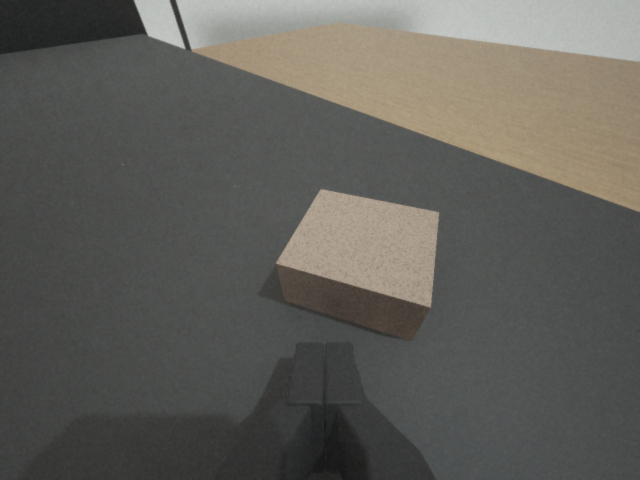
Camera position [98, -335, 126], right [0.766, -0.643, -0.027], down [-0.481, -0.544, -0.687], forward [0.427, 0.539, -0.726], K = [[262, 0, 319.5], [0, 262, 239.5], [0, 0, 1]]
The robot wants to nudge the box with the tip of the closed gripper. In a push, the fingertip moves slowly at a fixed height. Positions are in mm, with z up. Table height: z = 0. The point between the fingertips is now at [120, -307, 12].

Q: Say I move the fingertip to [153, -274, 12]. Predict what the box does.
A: It slides, and turns clockwise by about 10° (seen from above).

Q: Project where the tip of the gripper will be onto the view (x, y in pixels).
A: [331, 276]

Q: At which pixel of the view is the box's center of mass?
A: [361, 256]

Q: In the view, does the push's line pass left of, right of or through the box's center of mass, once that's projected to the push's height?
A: Left of it

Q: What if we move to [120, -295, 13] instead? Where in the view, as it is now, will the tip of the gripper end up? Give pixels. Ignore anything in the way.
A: [306, 346]
